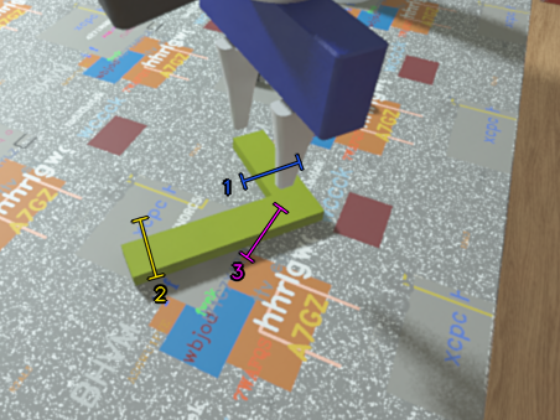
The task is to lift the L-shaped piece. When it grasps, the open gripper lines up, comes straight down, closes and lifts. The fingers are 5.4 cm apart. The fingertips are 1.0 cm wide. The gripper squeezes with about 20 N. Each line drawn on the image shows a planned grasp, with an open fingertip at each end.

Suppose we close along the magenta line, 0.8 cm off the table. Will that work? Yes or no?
No
